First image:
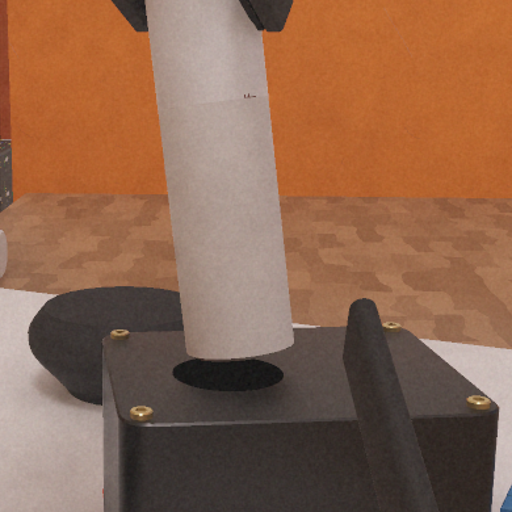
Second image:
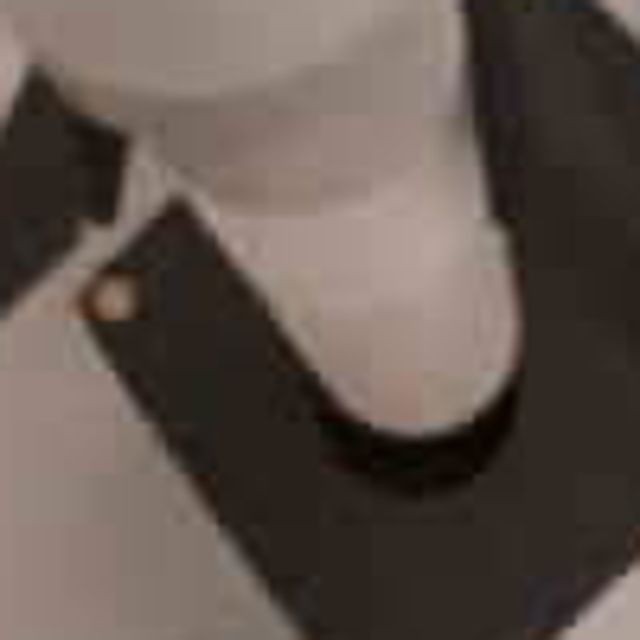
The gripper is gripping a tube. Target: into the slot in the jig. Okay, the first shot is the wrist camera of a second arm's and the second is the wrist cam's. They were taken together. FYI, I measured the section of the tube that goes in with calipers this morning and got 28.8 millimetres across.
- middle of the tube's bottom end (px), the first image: (240, 350)
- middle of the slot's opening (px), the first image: (227, 372)
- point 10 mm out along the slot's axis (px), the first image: (228, 336)
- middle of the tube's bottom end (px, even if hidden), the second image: (414, 325)
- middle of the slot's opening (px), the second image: (414, 383)
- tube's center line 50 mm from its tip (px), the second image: (367, 218)
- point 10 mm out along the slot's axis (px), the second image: (418, 369)
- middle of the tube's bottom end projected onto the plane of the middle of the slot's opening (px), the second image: (412, 332)
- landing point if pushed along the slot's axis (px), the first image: (240, 366)

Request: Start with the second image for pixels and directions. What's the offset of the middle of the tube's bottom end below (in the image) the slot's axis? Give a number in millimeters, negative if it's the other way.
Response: -6.9

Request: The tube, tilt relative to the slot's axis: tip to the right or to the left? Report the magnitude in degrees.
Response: right, 9 degrees

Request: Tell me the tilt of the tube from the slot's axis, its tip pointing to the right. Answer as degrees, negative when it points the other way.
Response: 9
